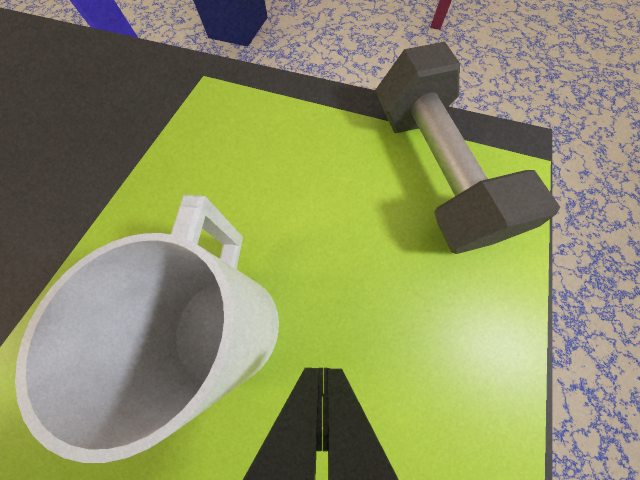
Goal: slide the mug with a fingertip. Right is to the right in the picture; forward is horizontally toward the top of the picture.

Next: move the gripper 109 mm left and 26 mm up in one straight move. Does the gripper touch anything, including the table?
Yes

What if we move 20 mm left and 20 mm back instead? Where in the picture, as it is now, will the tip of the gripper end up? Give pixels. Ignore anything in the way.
(279, 426)
